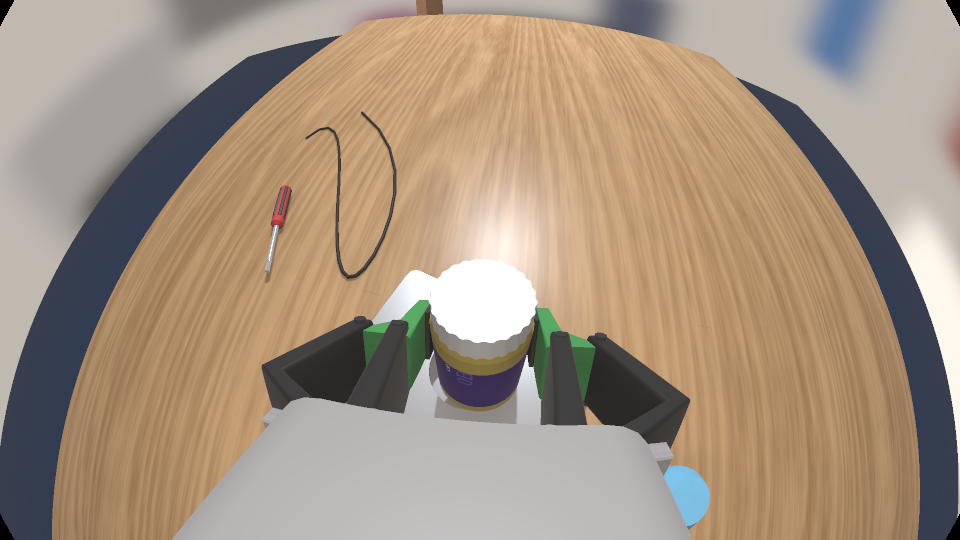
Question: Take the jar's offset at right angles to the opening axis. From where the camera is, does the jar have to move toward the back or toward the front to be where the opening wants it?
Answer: back
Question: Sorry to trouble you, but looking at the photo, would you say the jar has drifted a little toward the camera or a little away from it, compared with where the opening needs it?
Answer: toward
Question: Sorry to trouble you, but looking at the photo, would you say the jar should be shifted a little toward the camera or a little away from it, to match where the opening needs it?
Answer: away
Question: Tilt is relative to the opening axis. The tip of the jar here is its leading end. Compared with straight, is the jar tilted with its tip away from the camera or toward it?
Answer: It's tilted with its tip toward the camera.
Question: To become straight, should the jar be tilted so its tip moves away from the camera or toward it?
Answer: It should be tilted so its tip moves away from the camera.
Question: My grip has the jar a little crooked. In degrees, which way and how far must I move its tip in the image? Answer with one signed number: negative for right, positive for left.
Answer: -3°
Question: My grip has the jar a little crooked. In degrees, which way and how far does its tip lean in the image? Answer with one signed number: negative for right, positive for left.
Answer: 3°
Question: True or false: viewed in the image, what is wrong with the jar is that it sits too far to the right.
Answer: True
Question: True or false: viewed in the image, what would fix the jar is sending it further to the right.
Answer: False
